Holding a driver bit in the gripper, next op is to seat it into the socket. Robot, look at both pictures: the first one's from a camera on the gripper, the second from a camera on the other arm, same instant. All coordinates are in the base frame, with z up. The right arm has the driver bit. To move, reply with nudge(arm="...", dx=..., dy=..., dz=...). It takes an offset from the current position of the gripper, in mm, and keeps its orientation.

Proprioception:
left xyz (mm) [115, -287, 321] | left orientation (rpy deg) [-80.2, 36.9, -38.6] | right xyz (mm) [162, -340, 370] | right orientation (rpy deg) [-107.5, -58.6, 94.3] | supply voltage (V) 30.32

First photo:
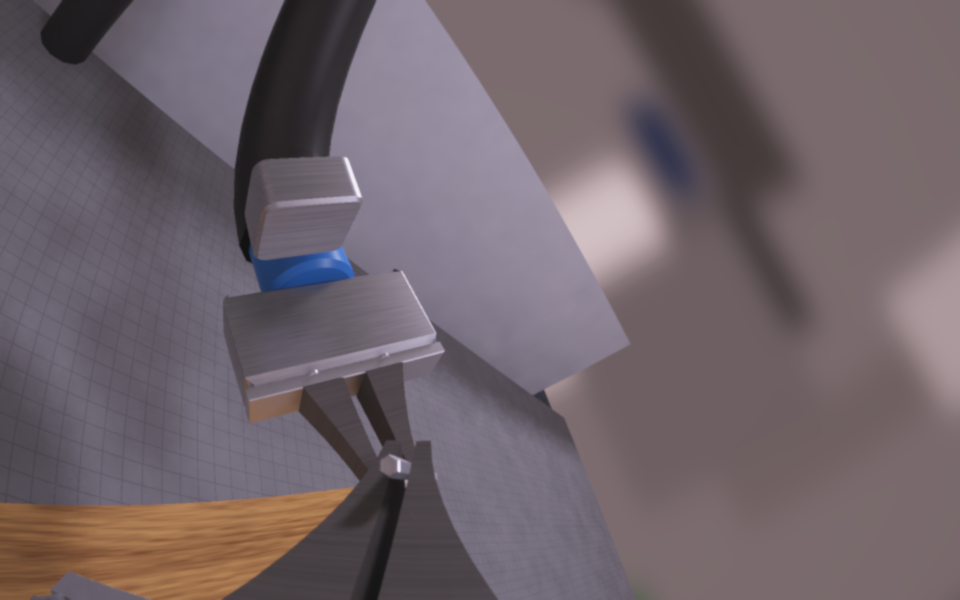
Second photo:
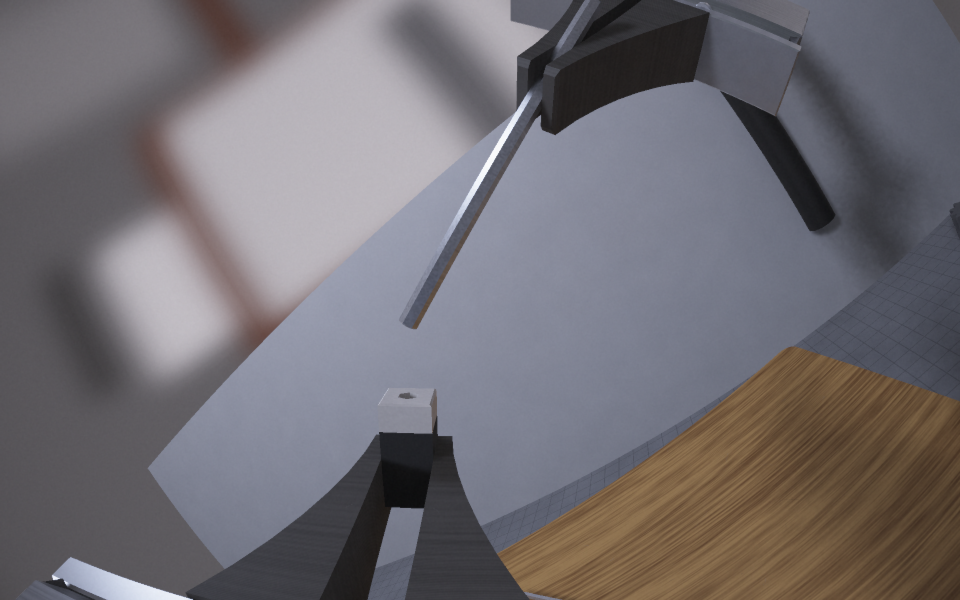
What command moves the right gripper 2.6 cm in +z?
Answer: nudge(arm="right", dx=0, dy=0, dz=26)
